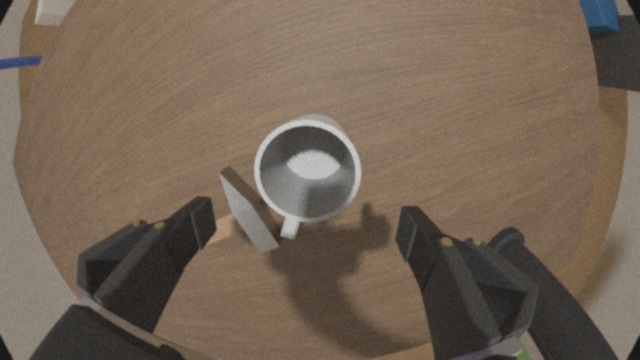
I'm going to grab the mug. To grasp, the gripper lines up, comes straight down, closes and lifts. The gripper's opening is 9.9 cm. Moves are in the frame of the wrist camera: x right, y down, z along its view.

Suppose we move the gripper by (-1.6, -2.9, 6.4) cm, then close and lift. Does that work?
No.
